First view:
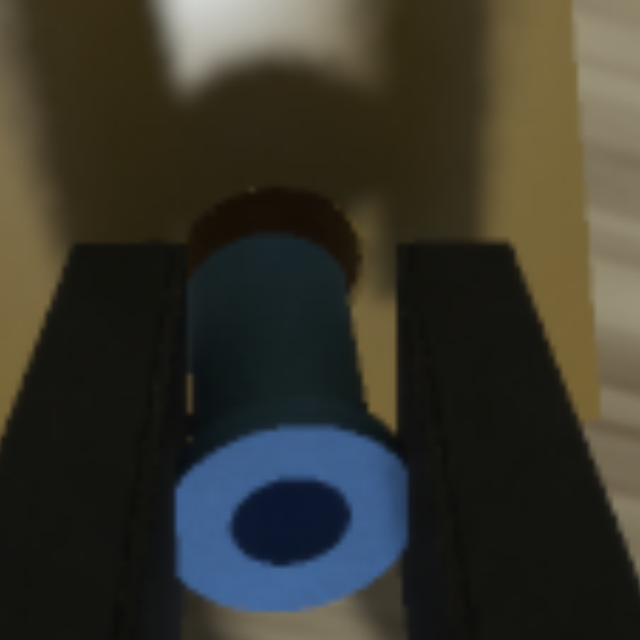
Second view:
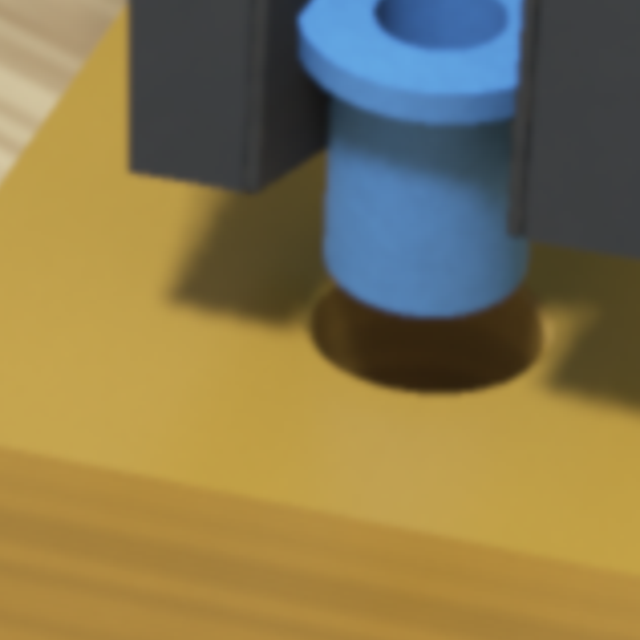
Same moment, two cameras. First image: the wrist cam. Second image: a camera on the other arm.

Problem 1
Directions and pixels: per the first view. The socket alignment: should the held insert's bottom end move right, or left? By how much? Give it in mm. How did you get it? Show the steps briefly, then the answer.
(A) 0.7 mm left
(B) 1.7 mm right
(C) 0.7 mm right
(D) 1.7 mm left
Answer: Leading end at (266, 297), socket at (272, 268)
Gap along the axis ≈ 4.0 mm
Pushed straight in, it lands at (262, 256)
Its miss has a component of 8.9 px left
Scale that way ≈ 12.81 px/mm
Offset = 8.9 / 12.81 = 0.7 mm
Final answer: C
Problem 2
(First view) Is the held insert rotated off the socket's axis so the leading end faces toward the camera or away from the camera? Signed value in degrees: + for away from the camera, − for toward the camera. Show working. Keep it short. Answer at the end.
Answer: Leading end at (266, 297)
10 mm back along its center line: (279, 420)
If it were straight, that would be at (276, 413)
The difference has a component of 7.7 px away from the camera
At about 11.59 px/mm, that's 7.7 / 11.59 = 0.7 mm
Its tail end leans asin(0.7 / 10) = 4° that way, so its leading end points toward the camera
Final answer: -4
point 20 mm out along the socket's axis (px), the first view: (295, 507)
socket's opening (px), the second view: (427, 322)
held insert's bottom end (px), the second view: (425, 254)
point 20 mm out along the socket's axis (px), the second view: (446, 31)
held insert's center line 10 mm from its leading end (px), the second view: (434, 116)
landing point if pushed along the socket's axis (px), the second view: (422, 310)
